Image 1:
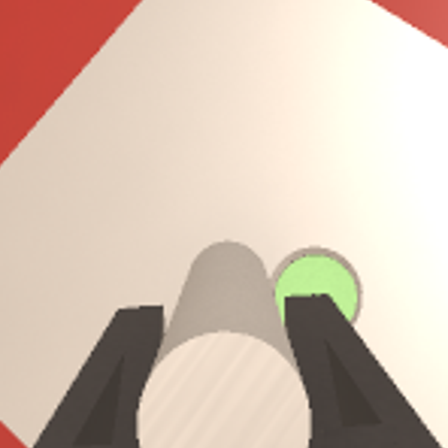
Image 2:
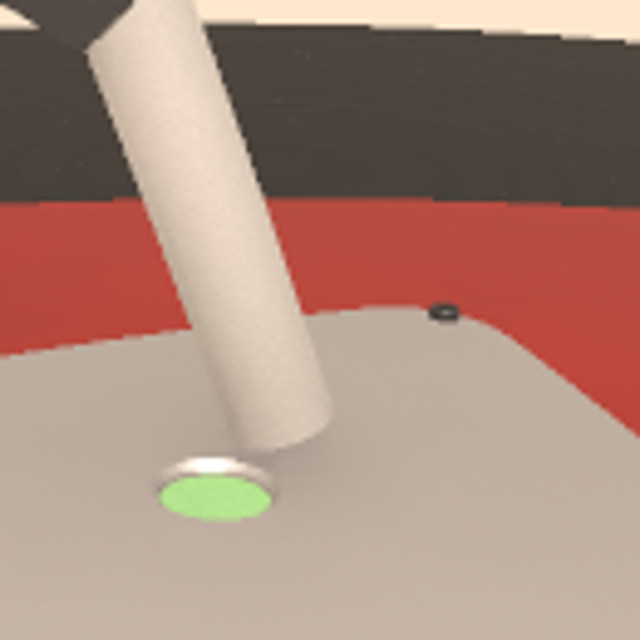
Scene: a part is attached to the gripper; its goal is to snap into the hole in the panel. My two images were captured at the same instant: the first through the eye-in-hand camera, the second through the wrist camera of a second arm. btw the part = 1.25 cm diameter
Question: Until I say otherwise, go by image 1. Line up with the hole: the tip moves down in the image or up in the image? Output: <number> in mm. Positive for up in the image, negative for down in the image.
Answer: -1.7
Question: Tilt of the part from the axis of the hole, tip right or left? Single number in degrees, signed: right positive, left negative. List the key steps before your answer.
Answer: Tip at (227, 282)
50 mm back along its center line: (226, 336)
If it were straight, that would be at (147, 200)
The difference has a component of 77.1 px right
At about 8.85 px/mm, that's 77.1 / 8.85 = 8.7 mm
Its top leans asin(8.7 / 50) = 10° that way, so its tip points left
Answer: -10
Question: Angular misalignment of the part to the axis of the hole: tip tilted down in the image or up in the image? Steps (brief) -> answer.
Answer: Tip at (227, 282)
50 mm back along its center line: (226, 336)
If it were straight, that would be at (147, 200)
The difference has a component of 133.0 px down in the image
At about 9.25 px/mm, that's 133.0 / 9.25 = 14.4 mm
Its top leans asin(14.4 / 50) = 17° that way, so its tip points up in the image
Answer: Up
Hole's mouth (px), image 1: (314, 295)
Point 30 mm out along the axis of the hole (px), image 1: (289, 255)
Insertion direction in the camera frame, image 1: [0.16, 0.45, 0.88]
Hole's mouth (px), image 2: (215, 488)
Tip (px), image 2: (282, 423)
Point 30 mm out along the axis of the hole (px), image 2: (224, 245)
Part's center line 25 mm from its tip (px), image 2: (217, 238)
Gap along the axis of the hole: 3.5 mm
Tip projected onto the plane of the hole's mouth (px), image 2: (281, 449)
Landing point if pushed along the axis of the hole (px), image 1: (231, 286)
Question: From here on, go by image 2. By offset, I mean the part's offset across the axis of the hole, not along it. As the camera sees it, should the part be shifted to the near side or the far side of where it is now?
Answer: the near side
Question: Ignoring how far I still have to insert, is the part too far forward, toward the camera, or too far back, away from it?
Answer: It's too far back.
